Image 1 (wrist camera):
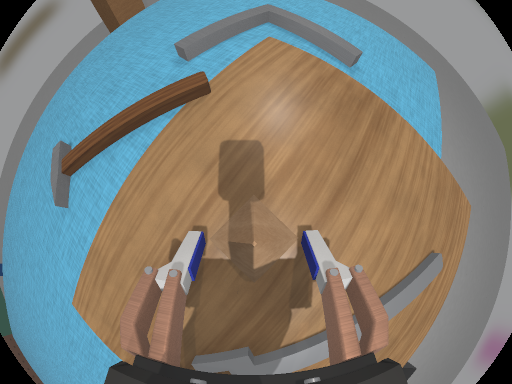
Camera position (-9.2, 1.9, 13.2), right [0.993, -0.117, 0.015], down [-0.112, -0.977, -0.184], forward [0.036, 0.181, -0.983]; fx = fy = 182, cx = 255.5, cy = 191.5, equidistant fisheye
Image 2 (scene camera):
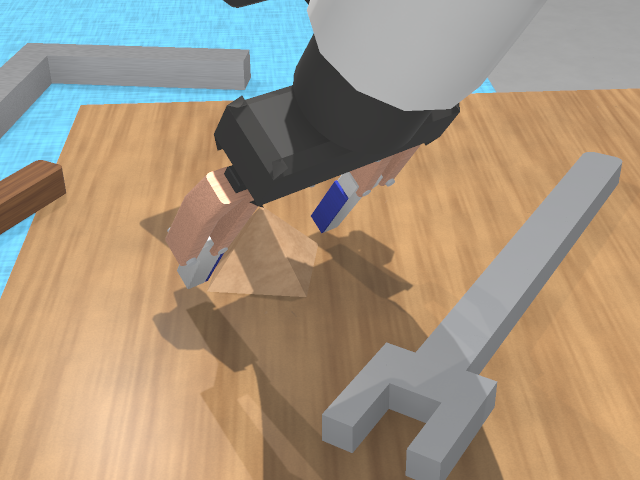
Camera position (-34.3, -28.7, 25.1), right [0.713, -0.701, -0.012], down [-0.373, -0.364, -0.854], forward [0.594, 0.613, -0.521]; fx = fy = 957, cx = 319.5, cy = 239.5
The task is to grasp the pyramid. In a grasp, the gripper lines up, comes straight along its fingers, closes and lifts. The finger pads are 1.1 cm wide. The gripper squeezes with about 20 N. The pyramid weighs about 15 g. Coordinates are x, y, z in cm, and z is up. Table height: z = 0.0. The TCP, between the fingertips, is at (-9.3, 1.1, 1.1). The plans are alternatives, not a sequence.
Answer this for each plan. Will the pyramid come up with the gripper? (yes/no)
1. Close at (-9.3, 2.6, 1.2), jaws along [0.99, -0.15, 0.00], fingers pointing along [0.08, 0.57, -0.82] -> no
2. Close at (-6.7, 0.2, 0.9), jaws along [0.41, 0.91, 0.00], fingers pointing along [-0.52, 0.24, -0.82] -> no
